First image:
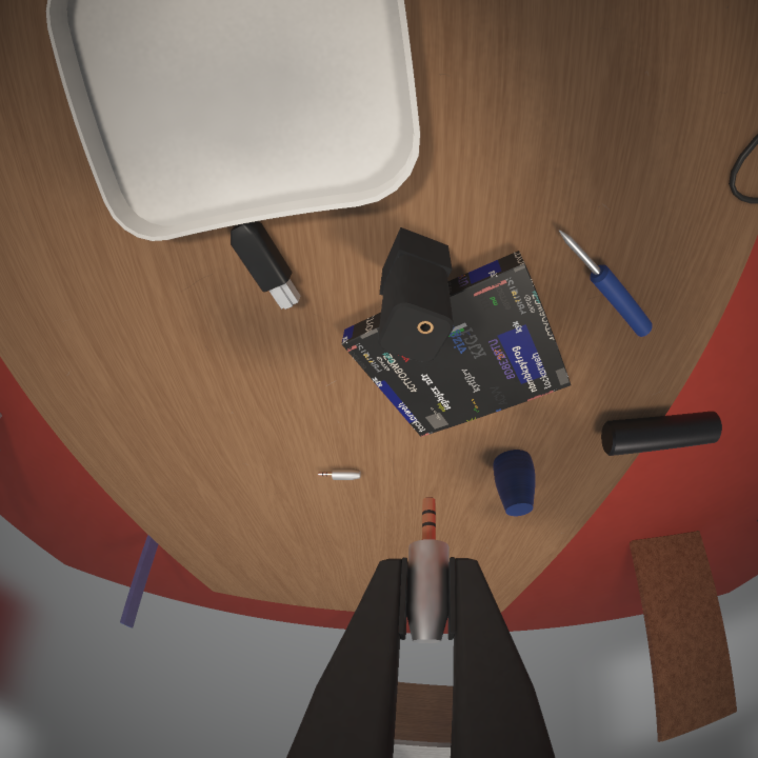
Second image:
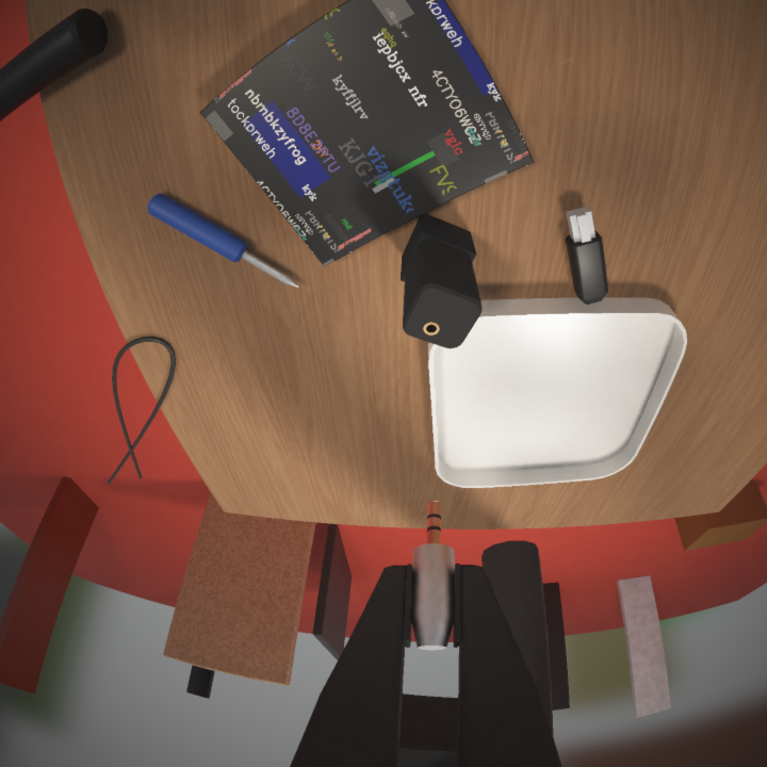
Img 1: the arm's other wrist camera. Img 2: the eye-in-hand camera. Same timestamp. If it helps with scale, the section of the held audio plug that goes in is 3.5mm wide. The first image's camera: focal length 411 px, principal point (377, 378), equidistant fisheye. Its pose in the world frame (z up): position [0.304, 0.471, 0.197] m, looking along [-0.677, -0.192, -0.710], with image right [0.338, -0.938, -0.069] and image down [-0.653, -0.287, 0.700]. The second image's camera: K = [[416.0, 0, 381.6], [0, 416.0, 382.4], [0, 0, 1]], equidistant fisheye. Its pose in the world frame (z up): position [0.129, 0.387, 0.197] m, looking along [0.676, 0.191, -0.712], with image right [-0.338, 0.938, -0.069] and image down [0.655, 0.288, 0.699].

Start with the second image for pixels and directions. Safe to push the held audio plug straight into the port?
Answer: Yes. It's lined up and straight, so slide it straight in.
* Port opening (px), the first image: (425, 327)
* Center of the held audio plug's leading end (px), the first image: (429, 498)
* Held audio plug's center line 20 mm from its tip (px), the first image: (428, 569)
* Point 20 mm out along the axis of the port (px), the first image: (426, 361)
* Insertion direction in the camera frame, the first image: [0.07, -0.70, 0.71]
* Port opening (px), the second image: (431, 328)
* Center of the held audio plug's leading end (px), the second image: (433, 502)
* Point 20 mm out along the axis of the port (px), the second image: (432, 363)
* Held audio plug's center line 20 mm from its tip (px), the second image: (433, 574)
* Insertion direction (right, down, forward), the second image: [0.07, -0.70, 0.71]
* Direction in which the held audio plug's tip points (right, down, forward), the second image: [0.07, -0.69, 0.72]
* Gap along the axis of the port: 74.4 mm
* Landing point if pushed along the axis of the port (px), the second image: (430, 329)
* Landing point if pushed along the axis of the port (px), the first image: (425, 327)
